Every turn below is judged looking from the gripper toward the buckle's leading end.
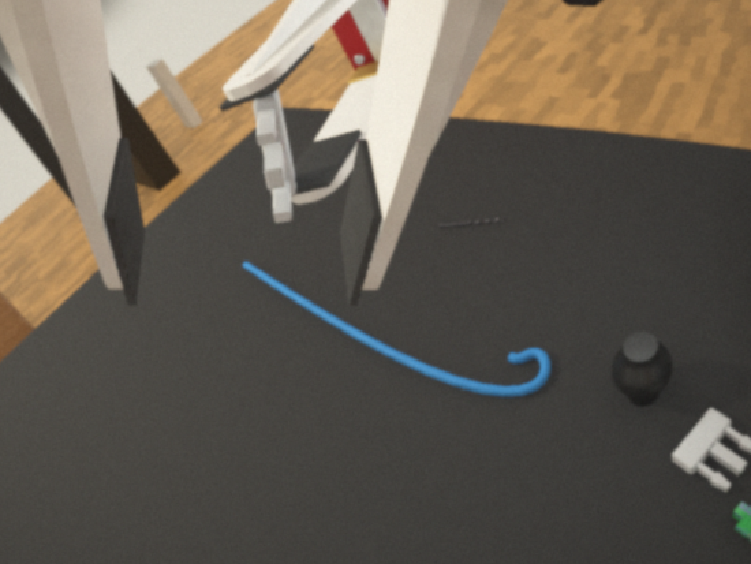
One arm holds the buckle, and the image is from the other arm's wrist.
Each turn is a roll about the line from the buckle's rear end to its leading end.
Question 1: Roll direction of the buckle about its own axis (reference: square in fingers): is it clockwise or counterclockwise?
Counterclockwise

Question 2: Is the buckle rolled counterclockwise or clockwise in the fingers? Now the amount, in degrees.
Counterclockwise, 18.5 deg
